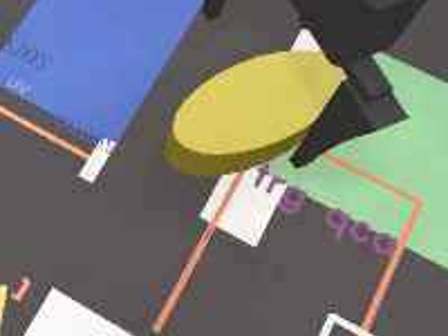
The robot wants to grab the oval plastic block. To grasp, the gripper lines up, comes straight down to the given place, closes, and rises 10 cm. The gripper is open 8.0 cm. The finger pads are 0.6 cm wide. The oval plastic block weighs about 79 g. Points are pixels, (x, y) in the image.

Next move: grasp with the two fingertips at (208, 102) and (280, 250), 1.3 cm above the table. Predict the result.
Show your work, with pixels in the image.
Way in: a finger hits the oval plastic block at (219, 85).
Answer: A finger hits the oval plastic block on the way in.
